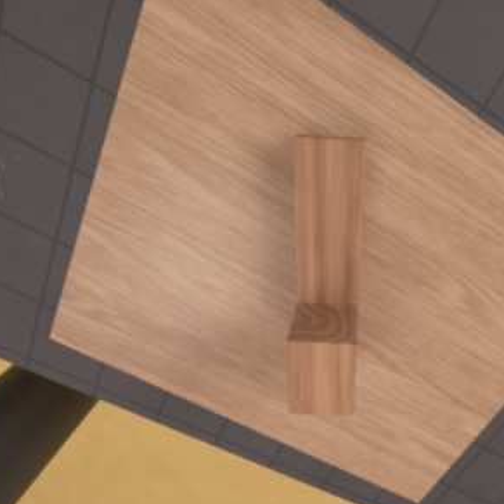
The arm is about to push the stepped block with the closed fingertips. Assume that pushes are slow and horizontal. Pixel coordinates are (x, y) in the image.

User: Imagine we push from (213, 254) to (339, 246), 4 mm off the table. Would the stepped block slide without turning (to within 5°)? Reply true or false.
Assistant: false
